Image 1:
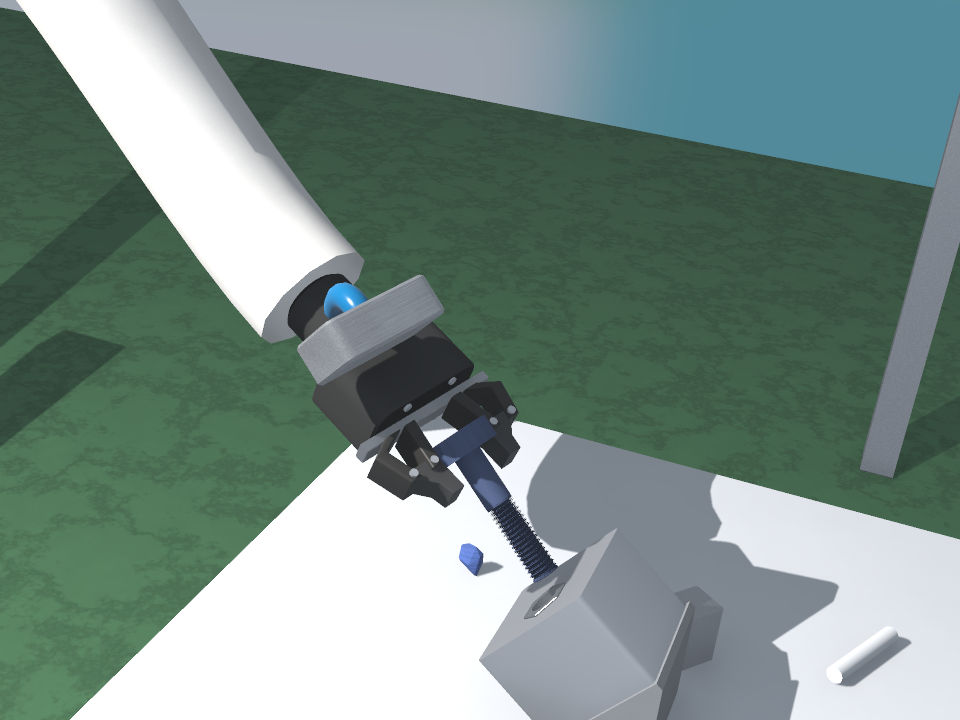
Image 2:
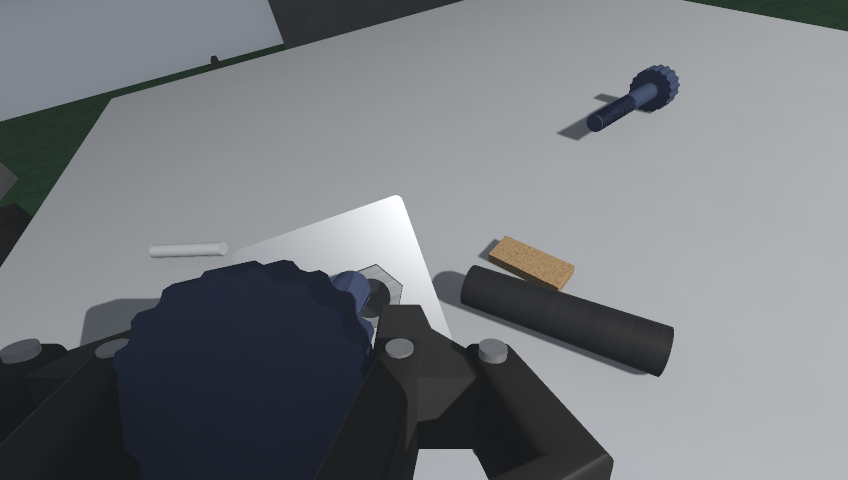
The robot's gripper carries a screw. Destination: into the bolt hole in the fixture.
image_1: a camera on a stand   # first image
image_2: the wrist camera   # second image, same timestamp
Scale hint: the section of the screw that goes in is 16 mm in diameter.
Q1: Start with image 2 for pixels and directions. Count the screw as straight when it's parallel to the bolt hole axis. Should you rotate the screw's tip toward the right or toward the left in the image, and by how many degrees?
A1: Toward the left, 10°

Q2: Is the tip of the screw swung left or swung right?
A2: It's swung right.

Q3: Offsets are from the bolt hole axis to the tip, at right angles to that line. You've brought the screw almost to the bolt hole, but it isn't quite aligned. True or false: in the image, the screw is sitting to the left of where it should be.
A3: True

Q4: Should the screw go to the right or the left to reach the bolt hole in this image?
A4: The right

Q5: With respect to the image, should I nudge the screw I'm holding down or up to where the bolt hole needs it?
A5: down

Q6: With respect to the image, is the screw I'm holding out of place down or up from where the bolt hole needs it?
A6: up
